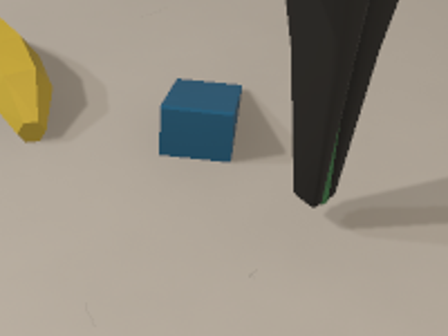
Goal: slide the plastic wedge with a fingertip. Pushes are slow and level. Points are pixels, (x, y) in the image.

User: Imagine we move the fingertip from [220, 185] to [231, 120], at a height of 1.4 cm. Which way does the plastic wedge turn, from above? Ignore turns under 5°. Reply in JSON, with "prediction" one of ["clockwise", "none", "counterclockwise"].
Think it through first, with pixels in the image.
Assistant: In the image, it goes mostly up.
The center of mass is at [201, 115]. Projected to the push's height, it's at [201, 101].
The push's line passes right of the center of mass.
Pushing up, right of the center of mass, turns it counterclockwise.
Answer: {"prediction": "counterclockwise"}
